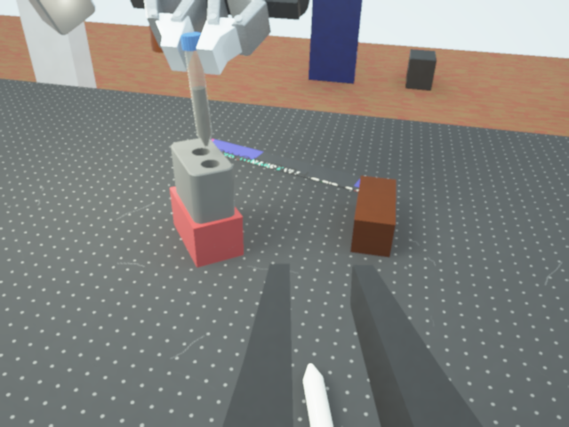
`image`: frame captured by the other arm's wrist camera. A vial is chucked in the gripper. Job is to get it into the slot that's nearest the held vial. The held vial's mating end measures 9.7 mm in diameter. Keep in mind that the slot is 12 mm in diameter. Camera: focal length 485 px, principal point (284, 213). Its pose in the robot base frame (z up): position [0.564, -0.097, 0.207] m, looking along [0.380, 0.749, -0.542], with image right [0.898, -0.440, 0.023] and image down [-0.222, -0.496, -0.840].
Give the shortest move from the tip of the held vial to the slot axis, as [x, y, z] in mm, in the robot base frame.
[-2.7, 4.2, 0.0]
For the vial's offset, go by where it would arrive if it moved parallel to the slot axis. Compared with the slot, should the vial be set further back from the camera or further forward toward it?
Further back
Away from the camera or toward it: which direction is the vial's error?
Toward the camera.
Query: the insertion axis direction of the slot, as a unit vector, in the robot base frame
[0.00, 0.00, -1.00]
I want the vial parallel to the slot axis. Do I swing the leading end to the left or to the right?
left
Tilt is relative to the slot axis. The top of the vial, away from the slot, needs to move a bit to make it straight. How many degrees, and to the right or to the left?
4° to the right
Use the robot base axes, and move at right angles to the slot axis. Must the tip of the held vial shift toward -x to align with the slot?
yes
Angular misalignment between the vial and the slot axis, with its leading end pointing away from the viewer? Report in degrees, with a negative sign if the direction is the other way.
-2
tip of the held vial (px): (206, 146)
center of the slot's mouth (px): (200, 151)
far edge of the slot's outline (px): (200, 147)
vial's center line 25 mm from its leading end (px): (201, 109)
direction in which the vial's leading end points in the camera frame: [0.04, 0.85, 0.53]
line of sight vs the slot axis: 65°
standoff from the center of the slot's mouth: 4.9 mm
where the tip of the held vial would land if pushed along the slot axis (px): (206, 153)
